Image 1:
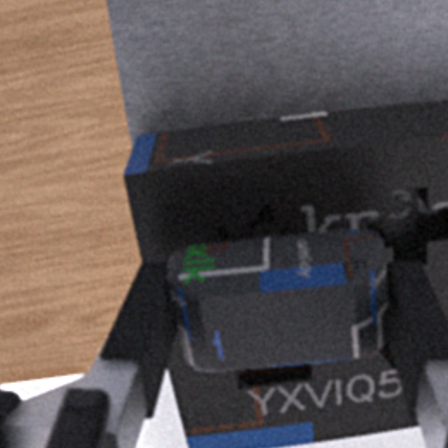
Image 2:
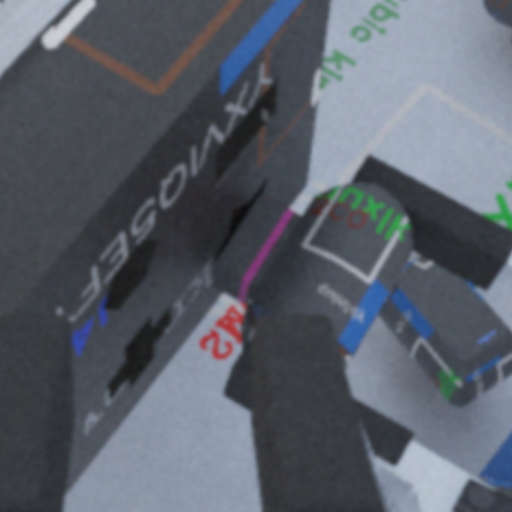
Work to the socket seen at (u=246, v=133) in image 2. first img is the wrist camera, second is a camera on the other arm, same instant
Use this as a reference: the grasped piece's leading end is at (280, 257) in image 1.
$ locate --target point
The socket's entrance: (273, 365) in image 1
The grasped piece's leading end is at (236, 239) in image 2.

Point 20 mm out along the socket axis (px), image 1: (280, 418)
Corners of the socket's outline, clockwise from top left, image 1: (233, 351), (309, 341), (312, 378), (239, 388)
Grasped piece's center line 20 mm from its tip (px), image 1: (280, 297)
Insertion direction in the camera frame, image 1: [-0.09, -0.46, 0.88]
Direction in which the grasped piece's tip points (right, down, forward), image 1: [0.00, -0.39, 0.92]
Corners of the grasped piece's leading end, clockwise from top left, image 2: (260, 195), (254, 218), (212, 283), (216, 262)
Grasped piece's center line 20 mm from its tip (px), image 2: (321, 287)
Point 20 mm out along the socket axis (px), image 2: (338, 186)
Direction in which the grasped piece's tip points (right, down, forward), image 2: [-0.85, -0.49, 0.17]
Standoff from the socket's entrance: 2 mm
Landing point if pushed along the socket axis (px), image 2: (229, 235)
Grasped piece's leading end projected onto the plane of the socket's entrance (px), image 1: (279, 253)
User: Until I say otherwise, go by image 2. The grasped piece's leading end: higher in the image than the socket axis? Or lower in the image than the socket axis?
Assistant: Lower
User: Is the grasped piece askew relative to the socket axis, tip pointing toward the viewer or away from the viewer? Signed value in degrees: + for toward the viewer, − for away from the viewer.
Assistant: 7
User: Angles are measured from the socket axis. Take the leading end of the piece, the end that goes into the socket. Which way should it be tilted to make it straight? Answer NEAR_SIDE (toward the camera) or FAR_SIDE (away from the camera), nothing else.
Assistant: FAR_SIDE
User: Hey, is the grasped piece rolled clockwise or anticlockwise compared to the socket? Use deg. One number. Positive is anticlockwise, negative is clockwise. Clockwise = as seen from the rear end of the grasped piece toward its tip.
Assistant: 1
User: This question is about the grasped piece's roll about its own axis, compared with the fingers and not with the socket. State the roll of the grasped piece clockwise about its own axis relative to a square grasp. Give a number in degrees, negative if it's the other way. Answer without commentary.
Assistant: -6
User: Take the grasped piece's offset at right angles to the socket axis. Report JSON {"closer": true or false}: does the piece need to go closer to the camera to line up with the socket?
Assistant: {"closer": true}
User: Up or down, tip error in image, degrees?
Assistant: Down 2°
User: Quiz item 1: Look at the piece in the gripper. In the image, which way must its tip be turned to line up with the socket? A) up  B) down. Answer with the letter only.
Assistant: A
